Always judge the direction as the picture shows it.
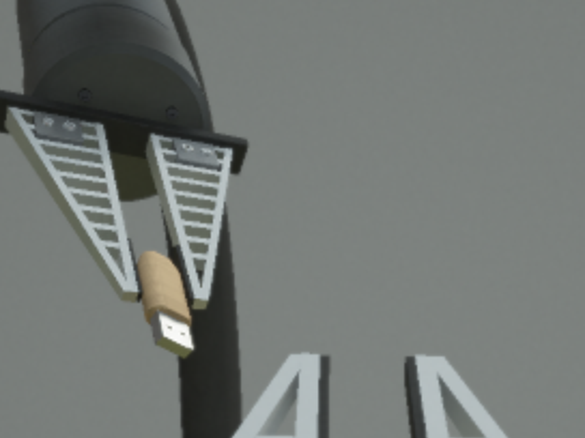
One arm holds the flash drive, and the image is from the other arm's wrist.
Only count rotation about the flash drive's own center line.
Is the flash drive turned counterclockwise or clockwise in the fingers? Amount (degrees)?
Clockwise, 25°

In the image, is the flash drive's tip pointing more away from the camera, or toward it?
Toward
